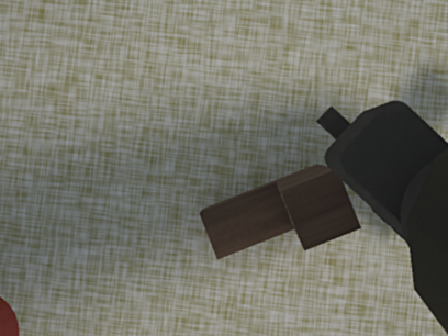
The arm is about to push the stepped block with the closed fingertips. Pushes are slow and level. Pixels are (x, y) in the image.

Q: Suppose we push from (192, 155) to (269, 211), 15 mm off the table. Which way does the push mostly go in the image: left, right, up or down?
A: right

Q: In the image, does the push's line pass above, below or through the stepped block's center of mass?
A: Below it

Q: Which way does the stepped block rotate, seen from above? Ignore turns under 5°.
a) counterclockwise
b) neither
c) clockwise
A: a
